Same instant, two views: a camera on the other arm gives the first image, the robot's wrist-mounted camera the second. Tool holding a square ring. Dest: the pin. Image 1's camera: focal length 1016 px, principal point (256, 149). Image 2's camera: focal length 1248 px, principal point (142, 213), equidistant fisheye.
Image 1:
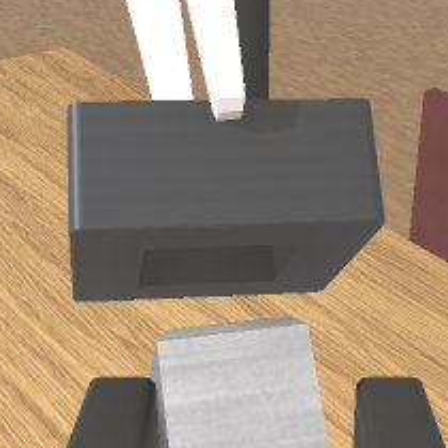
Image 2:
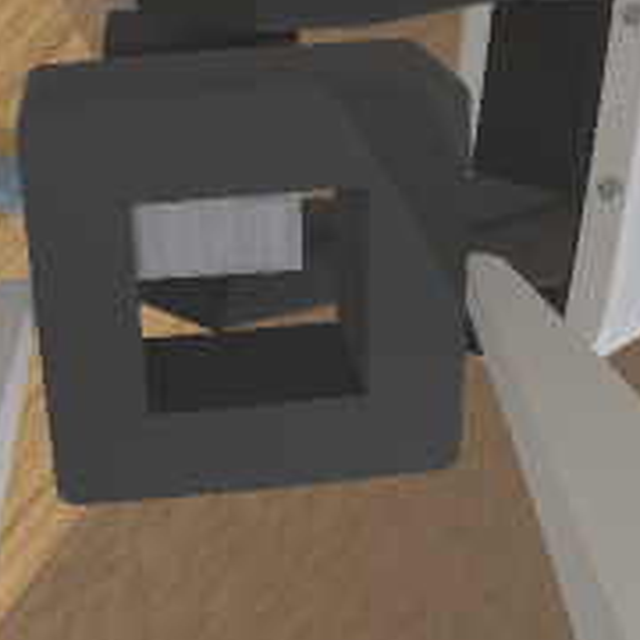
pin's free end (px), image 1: (222, 337)
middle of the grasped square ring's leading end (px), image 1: (214, 266)
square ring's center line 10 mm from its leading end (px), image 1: (210, 204)
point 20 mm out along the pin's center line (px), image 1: (204, 213)
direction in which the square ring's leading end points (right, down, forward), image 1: [0.08, 0.93, -0.35]
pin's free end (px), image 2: (212, 202)
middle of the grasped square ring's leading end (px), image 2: (235, 238)
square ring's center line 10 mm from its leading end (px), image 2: (245, 272)
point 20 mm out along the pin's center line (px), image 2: (220, 278)
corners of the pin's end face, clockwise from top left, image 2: (134, 138), (283, 129), (287, 263), (144, 272)
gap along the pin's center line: 10.5 mm
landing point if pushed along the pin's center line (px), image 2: (230, 200)
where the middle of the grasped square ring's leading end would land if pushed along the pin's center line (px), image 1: (224, 333)

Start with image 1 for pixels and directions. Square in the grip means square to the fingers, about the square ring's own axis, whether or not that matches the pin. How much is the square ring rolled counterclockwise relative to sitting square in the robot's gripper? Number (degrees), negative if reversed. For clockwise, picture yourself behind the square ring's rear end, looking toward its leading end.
+0.2

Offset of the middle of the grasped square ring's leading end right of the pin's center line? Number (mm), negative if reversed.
+0.4

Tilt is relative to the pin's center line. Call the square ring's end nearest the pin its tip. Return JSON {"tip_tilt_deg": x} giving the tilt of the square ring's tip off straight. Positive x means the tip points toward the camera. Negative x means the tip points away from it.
{"tip_tilt_deg": -2.6}

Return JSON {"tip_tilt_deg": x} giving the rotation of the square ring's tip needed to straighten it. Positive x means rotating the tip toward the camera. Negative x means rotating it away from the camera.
{"tip_tilt_deg": 2.6}

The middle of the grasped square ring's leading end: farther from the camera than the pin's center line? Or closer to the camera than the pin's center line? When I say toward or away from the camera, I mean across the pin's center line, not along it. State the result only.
closer

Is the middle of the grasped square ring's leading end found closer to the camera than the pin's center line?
yes

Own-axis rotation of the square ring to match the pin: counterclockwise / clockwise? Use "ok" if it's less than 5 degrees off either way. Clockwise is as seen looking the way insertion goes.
ok

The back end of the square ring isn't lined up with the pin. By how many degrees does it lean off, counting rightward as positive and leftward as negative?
+4.4°

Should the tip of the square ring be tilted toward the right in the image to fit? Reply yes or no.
yes

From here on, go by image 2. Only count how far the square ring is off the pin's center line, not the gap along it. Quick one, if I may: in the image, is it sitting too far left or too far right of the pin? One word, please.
right

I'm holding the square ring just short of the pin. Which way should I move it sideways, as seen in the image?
Left.
